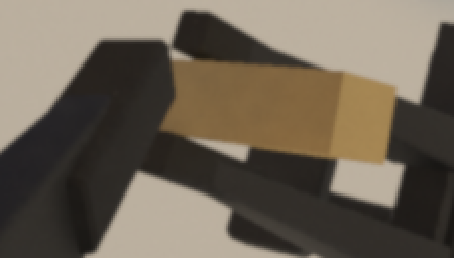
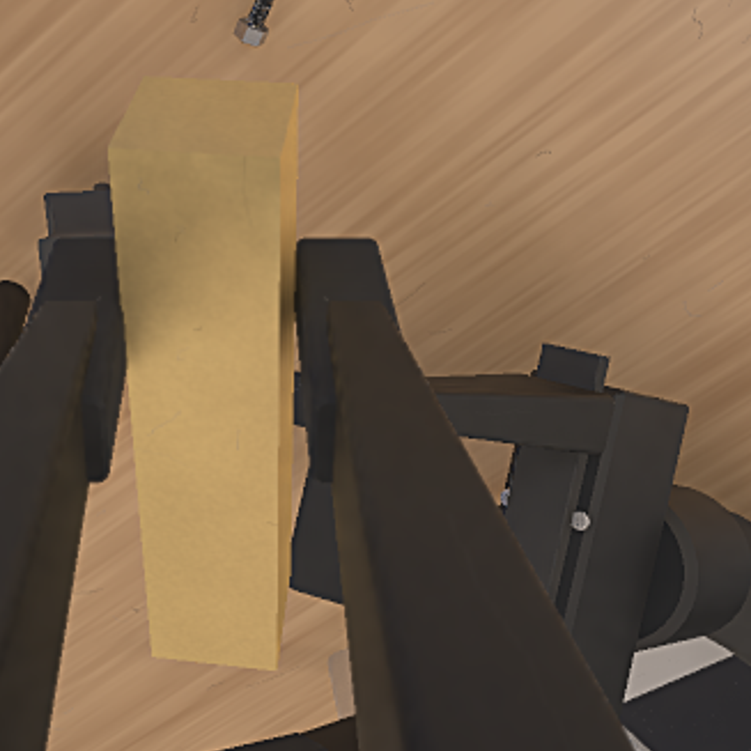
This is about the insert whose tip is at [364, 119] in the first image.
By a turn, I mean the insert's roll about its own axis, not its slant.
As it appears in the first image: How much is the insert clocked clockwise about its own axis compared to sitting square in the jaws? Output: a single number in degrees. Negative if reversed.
-8
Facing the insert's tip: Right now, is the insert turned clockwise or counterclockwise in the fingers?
Counterclockwise
